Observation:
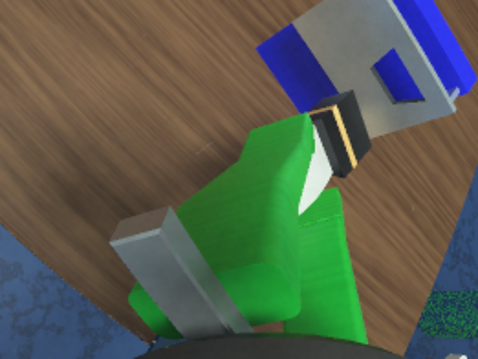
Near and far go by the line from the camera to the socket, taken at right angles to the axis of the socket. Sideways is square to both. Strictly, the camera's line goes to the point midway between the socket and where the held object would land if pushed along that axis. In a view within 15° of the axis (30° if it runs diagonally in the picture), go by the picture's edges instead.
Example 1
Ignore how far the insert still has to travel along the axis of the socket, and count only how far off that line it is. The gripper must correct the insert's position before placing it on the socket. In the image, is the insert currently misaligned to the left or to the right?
To the left

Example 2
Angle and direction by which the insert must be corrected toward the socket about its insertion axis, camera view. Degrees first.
18° counterclockwise
